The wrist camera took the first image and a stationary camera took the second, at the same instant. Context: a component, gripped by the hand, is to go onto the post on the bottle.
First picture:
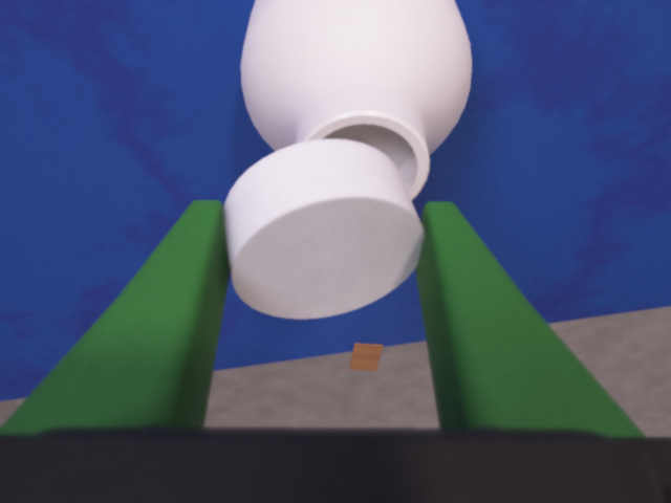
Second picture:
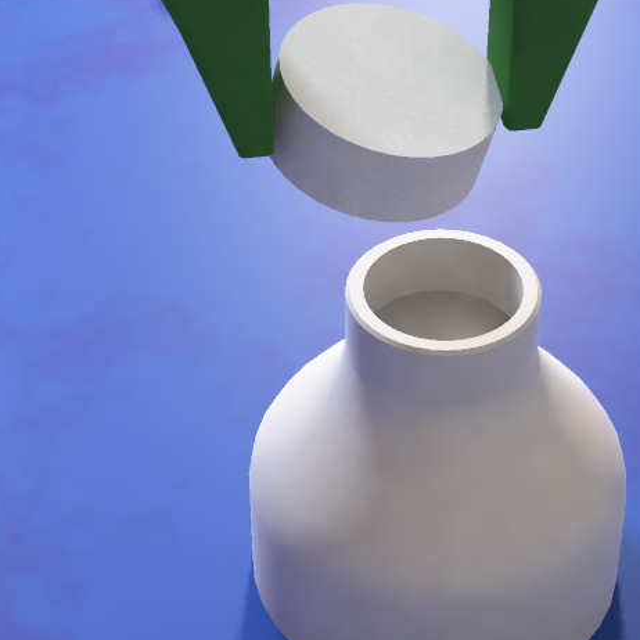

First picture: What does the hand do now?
Swing the component's tail end 12° left and 8° to the near side, pivoting on its leading end. Shift the component 10.6 mm right and 9.7 mm to the far side. Then push it straight on.
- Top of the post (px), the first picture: [362, 171]
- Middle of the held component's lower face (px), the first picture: [314, 208]
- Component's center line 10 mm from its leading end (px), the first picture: [325, 247]
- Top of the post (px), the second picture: [443, 287]
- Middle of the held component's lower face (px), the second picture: [369, 144]
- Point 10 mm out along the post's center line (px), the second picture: [444, 241]
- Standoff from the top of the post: 24.7 mm
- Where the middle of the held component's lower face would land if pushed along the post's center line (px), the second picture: [369, 260]
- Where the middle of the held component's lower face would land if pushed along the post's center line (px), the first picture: [316, 139]
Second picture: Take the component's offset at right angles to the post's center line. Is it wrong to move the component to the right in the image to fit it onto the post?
No
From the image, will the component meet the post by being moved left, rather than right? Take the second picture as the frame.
No
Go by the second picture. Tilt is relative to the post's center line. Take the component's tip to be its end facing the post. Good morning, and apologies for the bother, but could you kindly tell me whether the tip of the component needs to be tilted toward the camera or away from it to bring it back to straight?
Toward
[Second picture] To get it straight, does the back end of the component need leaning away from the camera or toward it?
Away from the camera
